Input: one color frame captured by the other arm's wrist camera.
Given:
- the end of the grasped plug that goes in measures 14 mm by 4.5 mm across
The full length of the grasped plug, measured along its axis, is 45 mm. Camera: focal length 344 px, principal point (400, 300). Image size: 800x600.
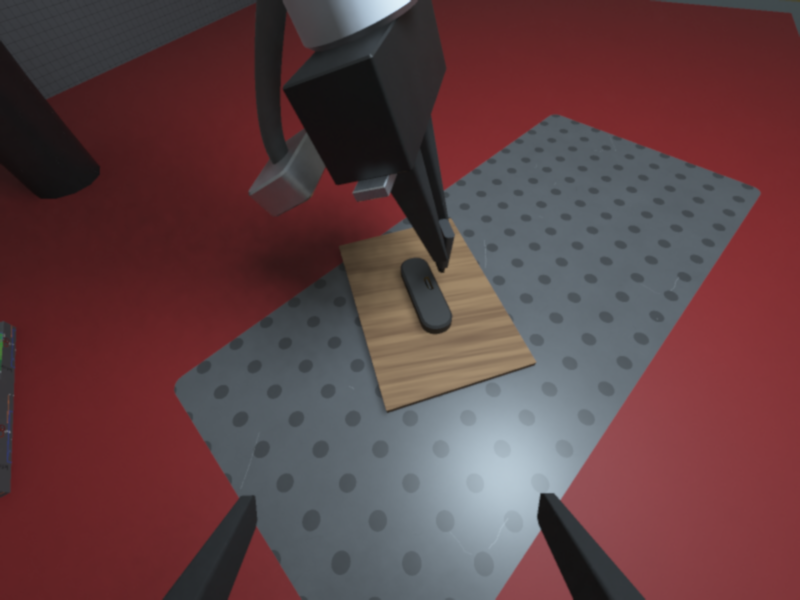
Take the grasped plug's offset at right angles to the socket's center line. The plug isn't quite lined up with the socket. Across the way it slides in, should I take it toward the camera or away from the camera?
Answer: toward
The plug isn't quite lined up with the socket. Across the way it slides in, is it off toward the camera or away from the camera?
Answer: away
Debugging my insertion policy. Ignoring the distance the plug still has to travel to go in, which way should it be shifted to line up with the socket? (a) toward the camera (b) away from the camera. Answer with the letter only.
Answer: a
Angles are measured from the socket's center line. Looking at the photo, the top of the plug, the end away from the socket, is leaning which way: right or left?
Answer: right
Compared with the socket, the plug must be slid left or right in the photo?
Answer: Left
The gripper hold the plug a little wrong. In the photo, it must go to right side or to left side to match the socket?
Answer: Left side
